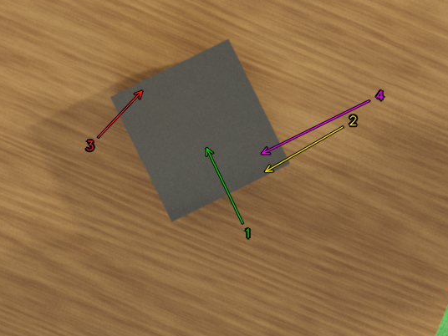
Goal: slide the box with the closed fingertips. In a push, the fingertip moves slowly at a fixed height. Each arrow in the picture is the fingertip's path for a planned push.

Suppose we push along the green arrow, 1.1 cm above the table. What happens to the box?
It slides along with almost no turn.
